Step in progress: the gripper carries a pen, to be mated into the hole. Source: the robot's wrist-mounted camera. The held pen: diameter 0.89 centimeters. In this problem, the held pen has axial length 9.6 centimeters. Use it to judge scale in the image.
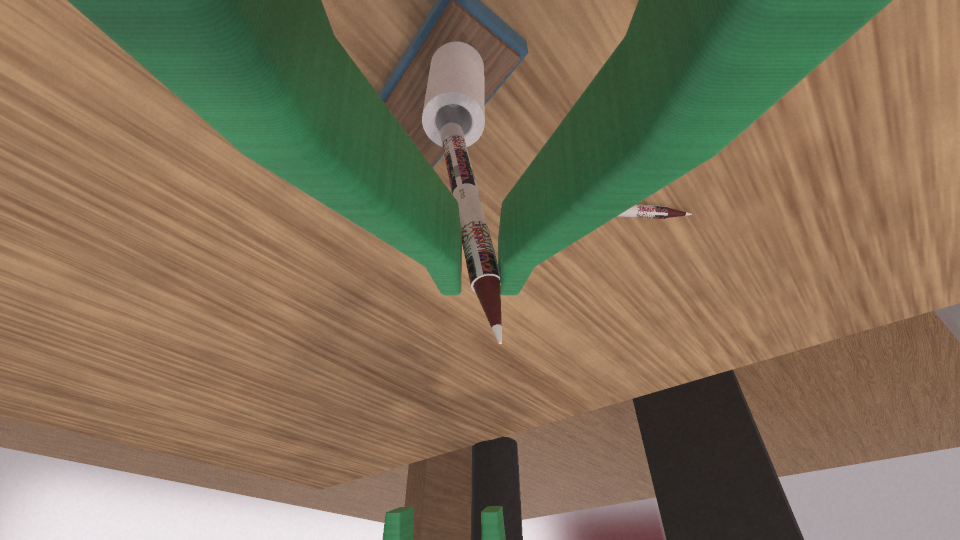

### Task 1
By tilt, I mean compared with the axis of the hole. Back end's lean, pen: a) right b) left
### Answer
a
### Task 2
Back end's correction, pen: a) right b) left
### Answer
b
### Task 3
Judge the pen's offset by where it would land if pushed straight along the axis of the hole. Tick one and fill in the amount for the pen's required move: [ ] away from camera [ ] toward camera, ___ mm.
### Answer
Away from camera, 1 mm
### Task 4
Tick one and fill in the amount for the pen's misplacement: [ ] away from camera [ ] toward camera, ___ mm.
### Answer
Toward camera, 1 mm
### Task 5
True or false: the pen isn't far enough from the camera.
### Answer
True
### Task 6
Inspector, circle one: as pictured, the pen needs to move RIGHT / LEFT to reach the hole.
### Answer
Right
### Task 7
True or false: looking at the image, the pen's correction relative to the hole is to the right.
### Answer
True
